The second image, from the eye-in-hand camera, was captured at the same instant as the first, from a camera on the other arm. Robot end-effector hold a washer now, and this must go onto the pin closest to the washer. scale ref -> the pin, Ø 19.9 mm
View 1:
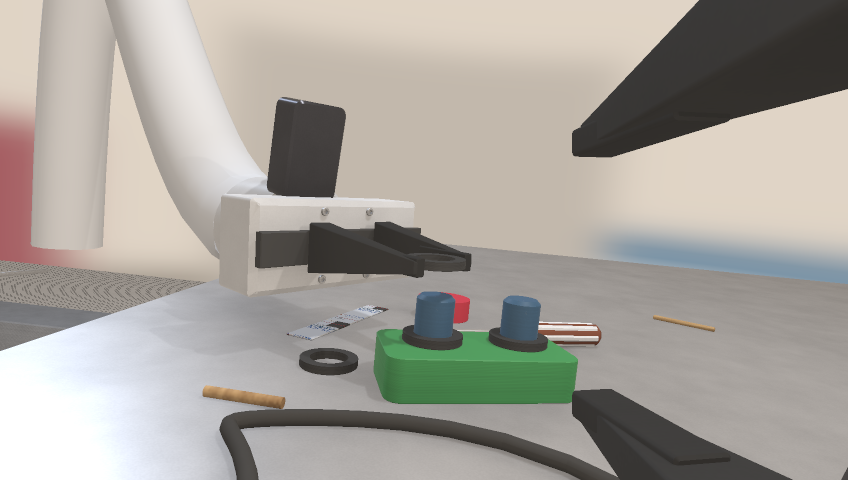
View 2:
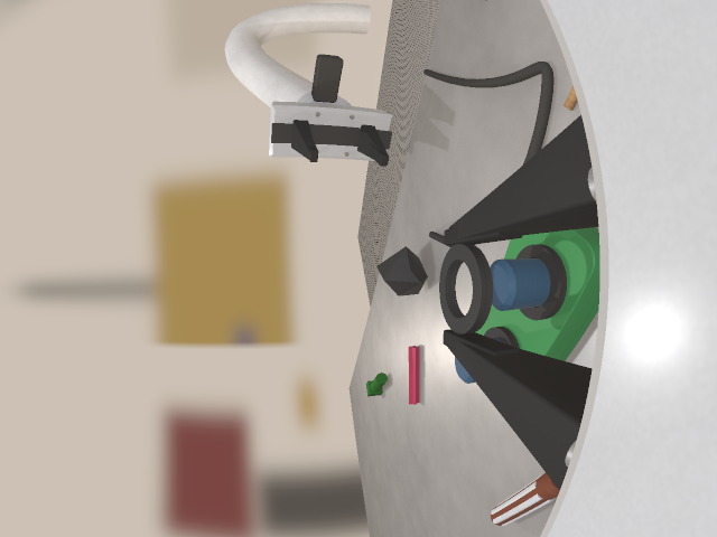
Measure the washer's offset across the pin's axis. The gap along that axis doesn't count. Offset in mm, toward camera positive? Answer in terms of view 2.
3 mm
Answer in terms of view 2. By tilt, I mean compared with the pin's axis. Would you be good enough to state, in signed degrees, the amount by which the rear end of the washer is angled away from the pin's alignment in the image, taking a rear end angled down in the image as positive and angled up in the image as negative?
-2°
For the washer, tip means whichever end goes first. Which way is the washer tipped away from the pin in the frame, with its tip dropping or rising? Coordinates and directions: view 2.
dropping
